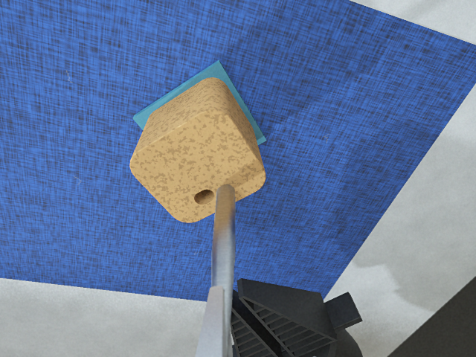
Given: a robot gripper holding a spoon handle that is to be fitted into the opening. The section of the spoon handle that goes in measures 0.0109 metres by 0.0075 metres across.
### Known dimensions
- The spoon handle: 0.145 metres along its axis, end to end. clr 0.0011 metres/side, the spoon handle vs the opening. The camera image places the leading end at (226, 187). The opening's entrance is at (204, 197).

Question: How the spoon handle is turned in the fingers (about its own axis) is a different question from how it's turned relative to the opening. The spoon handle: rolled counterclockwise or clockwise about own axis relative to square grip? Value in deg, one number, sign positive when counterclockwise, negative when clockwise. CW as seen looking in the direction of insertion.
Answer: 0
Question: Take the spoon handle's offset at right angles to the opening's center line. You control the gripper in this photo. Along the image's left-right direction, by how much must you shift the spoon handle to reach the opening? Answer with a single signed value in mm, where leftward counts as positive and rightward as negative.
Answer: +13.1 mm
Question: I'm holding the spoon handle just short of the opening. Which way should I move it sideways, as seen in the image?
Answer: Left.
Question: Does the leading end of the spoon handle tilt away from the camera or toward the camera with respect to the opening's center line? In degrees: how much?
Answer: 1 degree away
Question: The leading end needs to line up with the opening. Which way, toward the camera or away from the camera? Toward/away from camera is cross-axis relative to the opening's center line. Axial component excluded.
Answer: away
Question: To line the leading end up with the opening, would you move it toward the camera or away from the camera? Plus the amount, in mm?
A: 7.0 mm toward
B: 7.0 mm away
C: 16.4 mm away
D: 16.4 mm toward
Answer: B
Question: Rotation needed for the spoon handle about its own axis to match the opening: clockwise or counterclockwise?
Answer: counterclockwise
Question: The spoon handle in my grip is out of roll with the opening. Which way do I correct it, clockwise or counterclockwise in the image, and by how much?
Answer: Counterclockwise, by 21°.
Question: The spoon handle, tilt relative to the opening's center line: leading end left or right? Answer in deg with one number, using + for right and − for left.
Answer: 4
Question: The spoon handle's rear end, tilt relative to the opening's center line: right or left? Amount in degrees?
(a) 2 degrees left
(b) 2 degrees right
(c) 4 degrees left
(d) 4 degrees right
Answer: c
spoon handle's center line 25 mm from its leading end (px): (225, 213)
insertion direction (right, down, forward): [-0.06, -0.56, 0.83]
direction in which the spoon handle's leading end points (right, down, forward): [0.00, -0.54, 0.84]
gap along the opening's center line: 0.4 mm
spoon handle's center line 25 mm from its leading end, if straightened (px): (228, 214)
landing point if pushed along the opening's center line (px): (226, 187)
